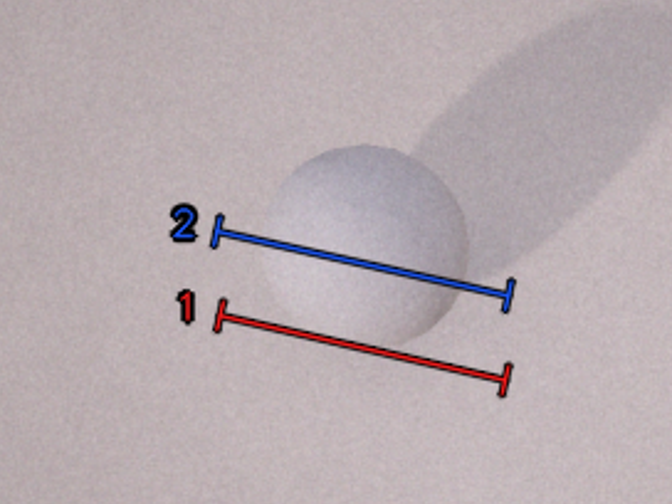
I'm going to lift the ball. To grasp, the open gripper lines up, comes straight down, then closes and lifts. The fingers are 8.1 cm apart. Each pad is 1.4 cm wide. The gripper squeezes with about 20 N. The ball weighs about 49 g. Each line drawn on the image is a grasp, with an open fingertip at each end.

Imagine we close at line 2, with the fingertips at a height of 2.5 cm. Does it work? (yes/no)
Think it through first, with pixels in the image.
Open fingertips: [217, 231] and [508, 295]
Way in: clear.
The fingers overlap it by 2.8 cm from their tips.
Width at the pads: 5.3 cm
Once gripped, the pads press on it head-on.
Weight: about 49 g
Center of mass: [368, 248], 0.4 cm horizontally from the middle of where it's gripped
The pads can hold that.
Answer: yes
